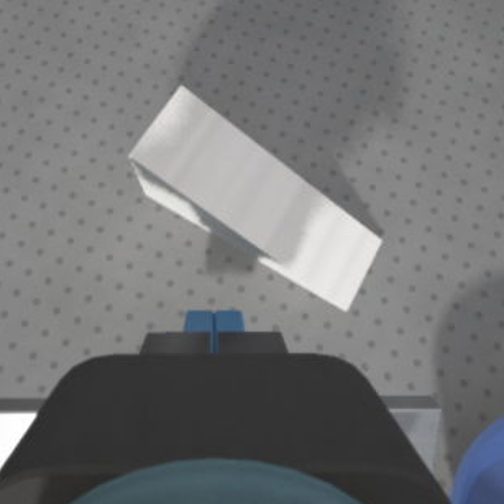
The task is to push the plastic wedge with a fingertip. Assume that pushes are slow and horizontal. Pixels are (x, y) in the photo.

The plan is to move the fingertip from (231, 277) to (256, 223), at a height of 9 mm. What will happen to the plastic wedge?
It slides, and turns counterclockwise by about 20° (seen from above).
